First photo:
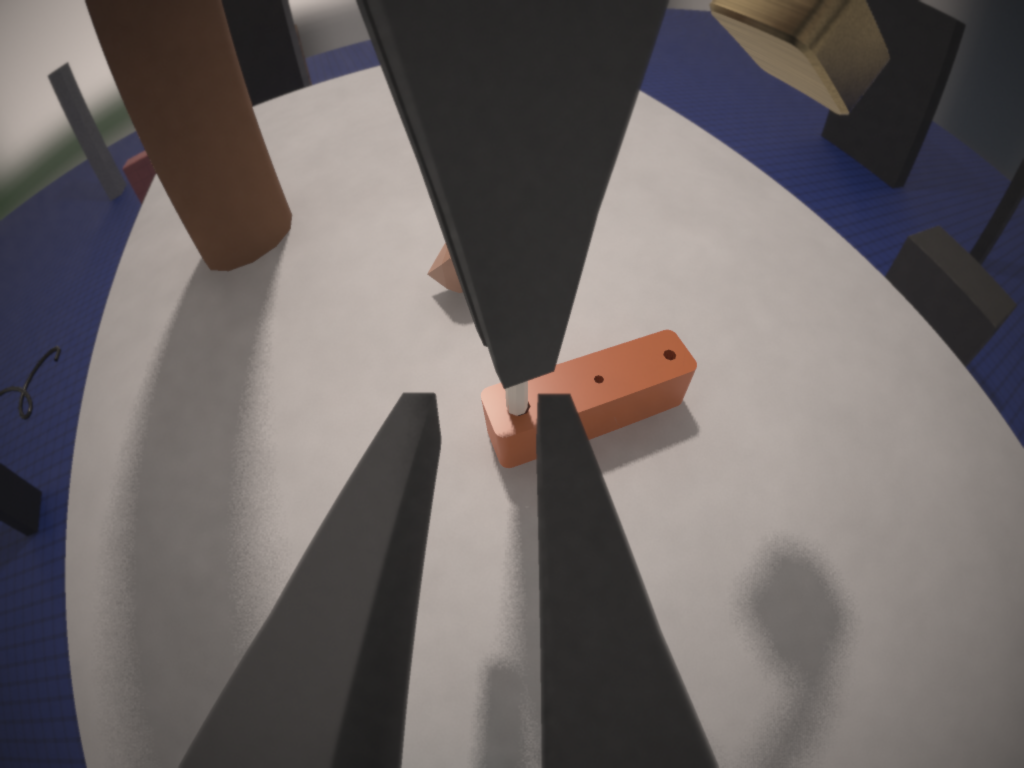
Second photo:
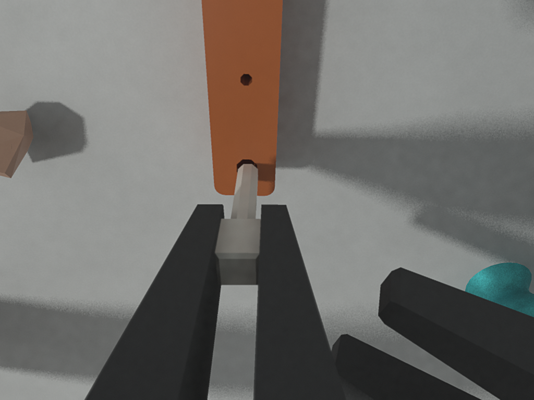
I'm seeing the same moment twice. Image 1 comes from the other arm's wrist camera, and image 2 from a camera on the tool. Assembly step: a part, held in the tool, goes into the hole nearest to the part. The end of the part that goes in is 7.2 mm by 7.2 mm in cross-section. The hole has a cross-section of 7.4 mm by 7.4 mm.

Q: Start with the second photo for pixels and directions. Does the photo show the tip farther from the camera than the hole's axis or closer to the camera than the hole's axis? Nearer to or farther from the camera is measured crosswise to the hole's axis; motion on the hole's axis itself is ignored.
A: Farther
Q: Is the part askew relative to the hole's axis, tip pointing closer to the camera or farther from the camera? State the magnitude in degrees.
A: Farther, 1°
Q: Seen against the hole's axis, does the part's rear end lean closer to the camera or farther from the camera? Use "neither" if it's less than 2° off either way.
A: neither
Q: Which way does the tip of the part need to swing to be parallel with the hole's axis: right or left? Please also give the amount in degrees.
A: 0°
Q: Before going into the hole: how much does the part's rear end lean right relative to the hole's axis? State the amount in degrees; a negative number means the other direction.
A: 0
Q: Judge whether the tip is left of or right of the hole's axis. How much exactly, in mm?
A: Right, 0.6 mm
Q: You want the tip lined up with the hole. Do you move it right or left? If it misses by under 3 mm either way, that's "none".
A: none
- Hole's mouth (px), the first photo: (519, 406)
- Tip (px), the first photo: (516, 406)
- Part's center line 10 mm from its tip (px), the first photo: (516, 390)
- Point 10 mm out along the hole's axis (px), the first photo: (518, 390)
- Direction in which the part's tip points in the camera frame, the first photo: [0.01, 0.58, 0.82]
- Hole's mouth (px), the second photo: (246, 168)
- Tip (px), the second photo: (248, 172)
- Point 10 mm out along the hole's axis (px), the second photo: (245, 182)
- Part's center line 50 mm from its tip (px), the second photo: (238, 268)
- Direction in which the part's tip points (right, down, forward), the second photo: [0.01, -0.54, 0.84]
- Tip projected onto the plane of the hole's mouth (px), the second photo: (248, 171)
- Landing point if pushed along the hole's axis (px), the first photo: (517, 408)
